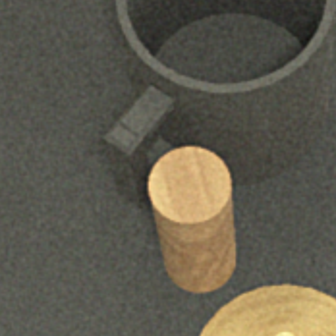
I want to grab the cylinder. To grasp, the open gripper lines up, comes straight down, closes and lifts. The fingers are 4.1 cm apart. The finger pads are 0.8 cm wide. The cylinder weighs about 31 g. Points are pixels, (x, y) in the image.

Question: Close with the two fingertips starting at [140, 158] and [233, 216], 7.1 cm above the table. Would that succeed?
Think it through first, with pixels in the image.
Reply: Way in: clear.
The fingers overlap it by 0.5 cm from their tips.
Width at the pads: 2.8 cm
Once gripped, the pads press on it head-on.
Weight: about 31 g
Center of mass: [195, 224], 0.1 cm horizontally from the middle of where it's gripped
The pads can hold that.
Answer: Yes.
